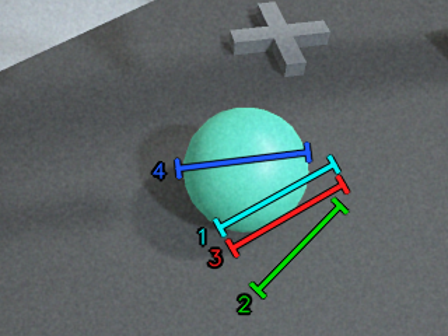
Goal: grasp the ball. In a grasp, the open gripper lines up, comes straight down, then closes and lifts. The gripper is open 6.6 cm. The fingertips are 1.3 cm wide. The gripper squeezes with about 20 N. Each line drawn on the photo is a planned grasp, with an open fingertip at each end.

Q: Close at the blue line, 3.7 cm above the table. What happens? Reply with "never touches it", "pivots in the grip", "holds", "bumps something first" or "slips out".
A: holds
